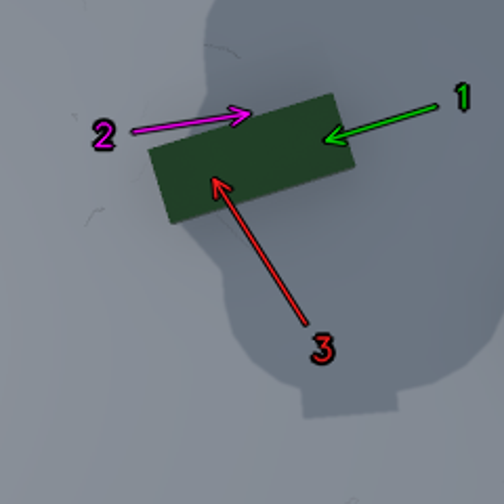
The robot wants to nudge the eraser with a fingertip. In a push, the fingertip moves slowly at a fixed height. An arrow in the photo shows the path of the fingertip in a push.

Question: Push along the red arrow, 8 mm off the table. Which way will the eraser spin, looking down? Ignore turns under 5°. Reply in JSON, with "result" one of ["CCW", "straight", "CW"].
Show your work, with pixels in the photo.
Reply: The push goes from [305, 323] to [214, 179].
In the photo, it goes mostly up.
The center of mass is at [251, 159].
The push's line passes left of the center of mass.
Pushing up, left of the center of mass, turns it clockwise.
Answer: {"result": "CW"}
